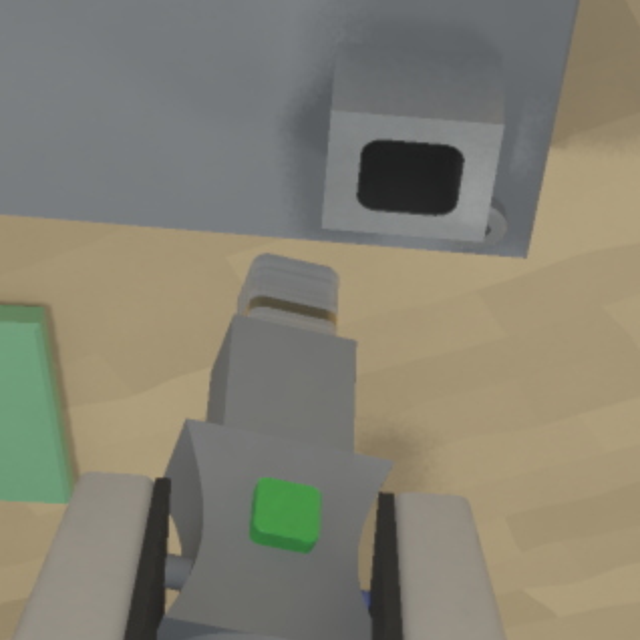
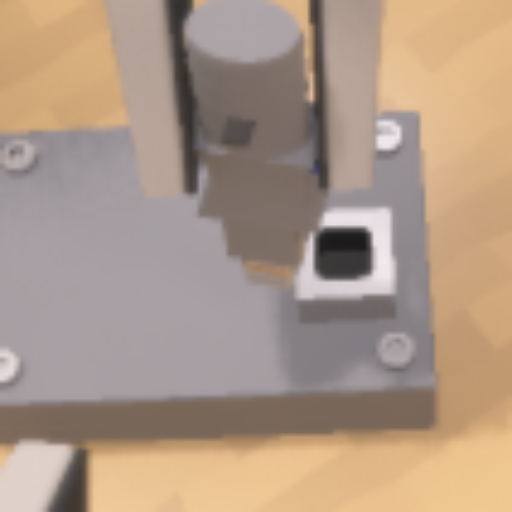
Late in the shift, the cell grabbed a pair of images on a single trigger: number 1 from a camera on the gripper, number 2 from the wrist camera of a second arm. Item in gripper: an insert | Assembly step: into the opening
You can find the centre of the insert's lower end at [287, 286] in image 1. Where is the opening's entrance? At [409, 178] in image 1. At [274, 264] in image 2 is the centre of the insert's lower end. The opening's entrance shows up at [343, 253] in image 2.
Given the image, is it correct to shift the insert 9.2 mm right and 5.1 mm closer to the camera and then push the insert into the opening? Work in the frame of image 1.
No. Twist the insert 13° counterclockwise, as seen from its back end. Then make that move, and slide it straight in.
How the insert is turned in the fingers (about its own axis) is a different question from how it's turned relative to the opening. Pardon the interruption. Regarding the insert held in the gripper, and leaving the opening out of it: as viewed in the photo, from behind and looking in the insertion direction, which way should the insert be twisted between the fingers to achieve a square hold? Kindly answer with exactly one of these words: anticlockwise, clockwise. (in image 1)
anticlockwise
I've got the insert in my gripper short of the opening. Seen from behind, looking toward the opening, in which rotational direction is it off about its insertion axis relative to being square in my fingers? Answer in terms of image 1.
Clockwise
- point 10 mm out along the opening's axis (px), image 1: [406, 270]
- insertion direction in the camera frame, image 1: [0.07, -0.70, 0.71]
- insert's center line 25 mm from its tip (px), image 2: [261, 167]
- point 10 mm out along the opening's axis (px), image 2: [340, 219]
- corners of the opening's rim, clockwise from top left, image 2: [314, 229], [371, 226], [373, 277], [315, 280]
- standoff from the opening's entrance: 8.0 mm
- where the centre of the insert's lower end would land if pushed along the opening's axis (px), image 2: [279, 290]
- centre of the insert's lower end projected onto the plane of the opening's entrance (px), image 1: [294, 214]
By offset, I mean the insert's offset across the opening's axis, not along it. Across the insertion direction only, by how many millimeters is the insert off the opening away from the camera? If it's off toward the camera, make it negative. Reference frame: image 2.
-4.3 mm
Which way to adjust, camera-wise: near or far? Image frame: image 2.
Far.
